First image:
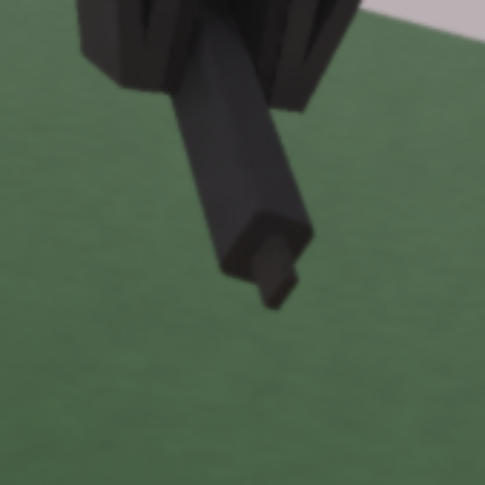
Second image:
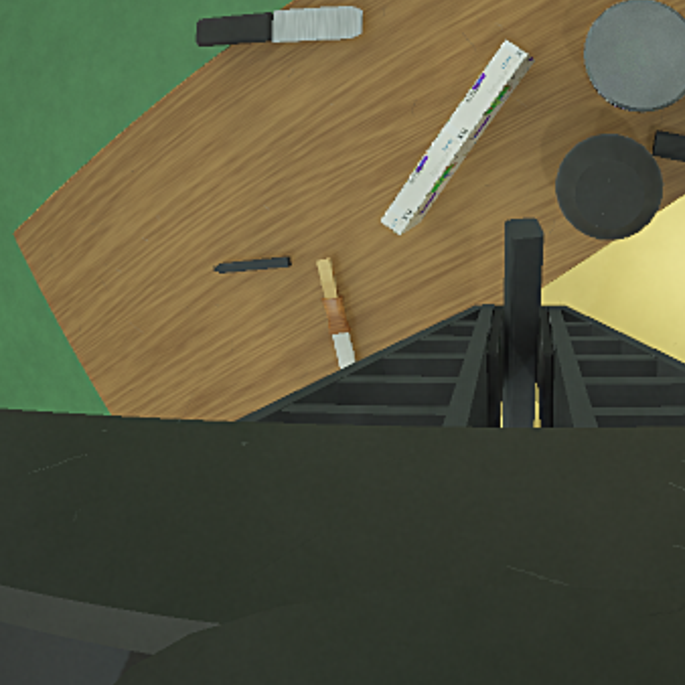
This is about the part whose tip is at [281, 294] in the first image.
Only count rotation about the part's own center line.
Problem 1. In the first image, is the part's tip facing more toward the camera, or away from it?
toward
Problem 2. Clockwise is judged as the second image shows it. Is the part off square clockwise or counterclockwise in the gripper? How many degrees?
counterclockwise, 12.7 deg
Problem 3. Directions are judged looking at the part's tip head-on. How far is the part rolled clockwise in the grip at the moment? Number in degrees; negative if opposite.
12.7
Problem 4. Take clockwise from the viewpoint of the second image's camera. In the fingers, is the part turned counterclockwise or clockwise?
counterclockwise
